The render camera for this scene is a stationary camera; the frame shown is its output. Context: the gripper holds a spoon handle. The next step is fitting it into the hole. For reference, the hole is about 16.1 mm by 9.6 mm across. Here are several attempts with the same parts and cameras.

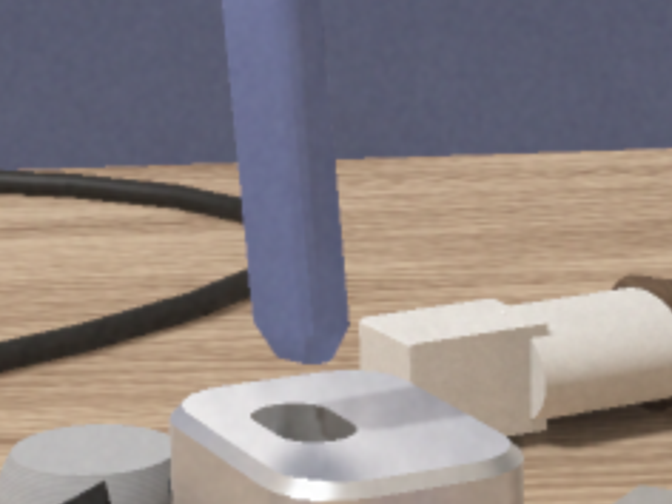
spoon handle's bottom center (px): [304, 356]
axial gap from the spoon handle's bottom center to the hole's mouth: 8.0 mm

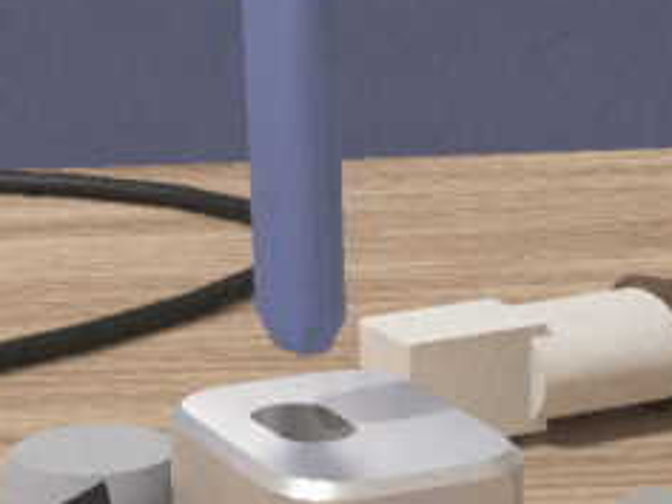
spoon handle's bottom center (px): [301, 348]
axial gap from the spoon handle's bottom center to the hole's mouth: 8.3 mm

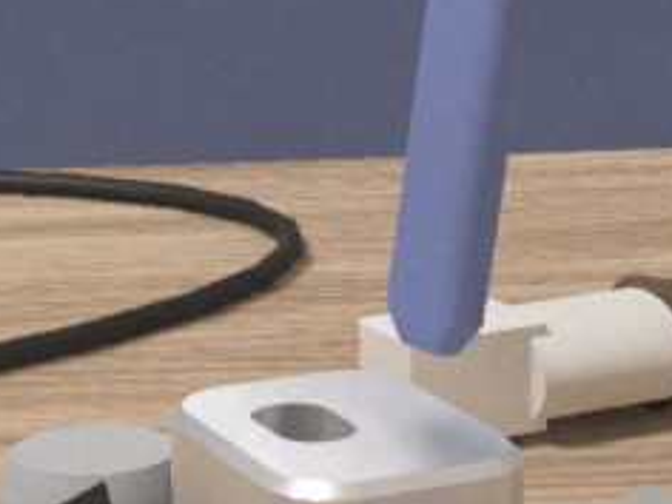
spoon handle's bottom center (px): [429, 347]
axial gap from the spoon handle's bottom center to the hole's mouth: 6.6 mm

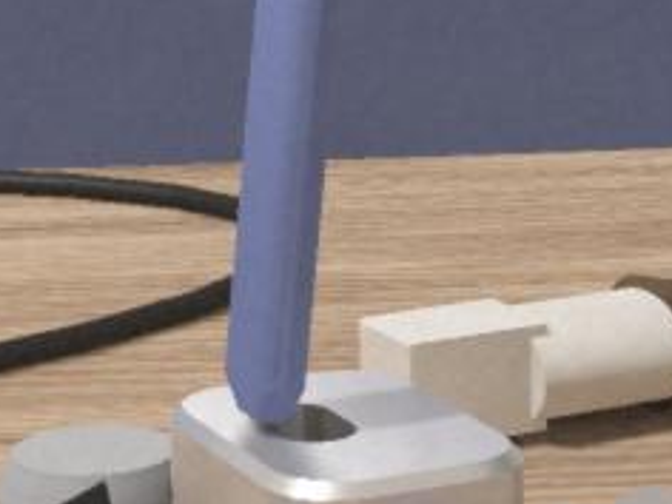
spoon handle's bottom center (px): [261, 414]
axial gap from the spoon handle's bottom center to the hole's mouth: 1.8 mm
